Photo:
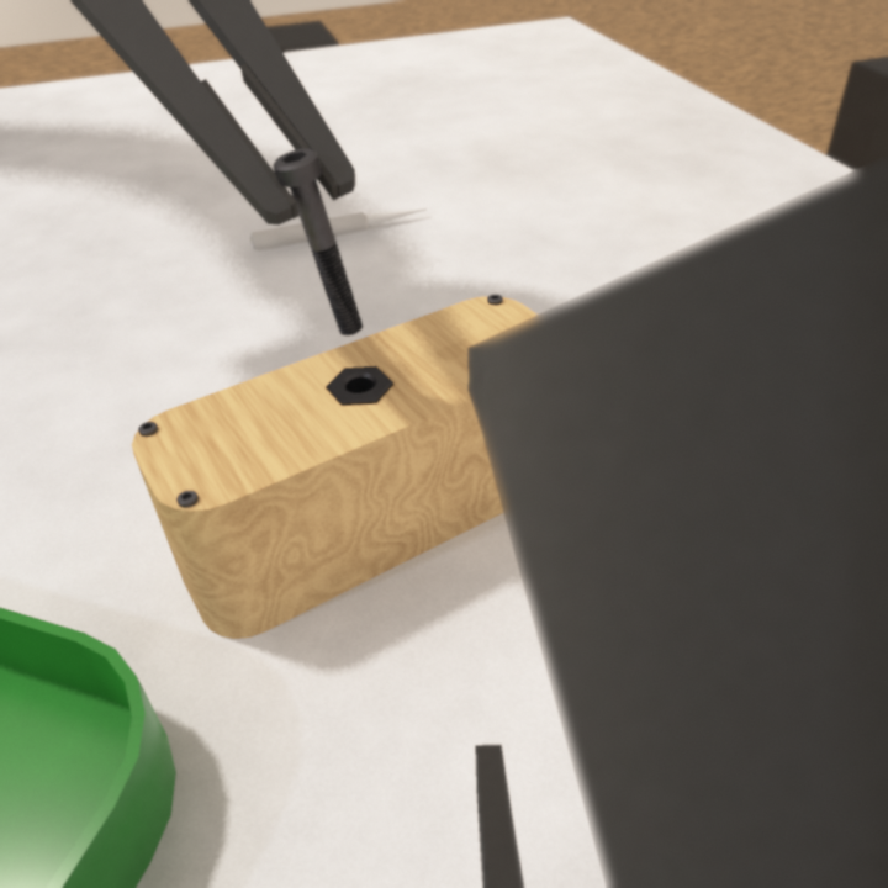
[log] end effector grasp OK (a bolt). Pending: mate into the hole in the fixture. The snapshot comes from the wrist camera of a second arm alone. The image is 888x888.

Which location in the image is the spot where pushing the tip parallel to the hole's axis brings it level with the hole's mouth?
(358, 383)

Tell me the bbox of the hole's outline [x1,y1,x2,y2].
[345, 374, 373, 391]

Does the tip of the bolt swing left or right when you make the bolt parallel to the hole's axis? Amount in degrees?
9° left

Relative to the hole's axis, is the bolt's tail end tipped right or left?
left

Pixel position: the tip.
(351, 329)

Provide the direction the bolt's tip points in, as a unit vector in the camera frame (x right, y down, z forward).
[0.20, 0.73, 0.65]

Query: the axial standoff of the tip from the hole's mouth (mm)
15.9

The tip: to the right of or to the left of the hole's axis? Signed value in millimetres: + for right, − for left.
-0.2

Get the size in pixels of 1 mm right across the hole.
4.0

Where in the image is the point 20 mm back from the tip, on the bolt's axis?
(326, 254)

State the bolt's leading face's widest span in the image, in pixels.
25

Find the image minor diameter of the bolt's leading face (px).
13

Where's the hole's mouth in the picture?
(359, 382)

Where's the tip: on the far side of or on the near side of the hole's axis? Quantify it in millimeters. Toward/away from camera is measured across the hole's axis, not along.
0.2 mm to the near side

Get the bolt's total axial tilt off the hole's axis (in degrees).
9
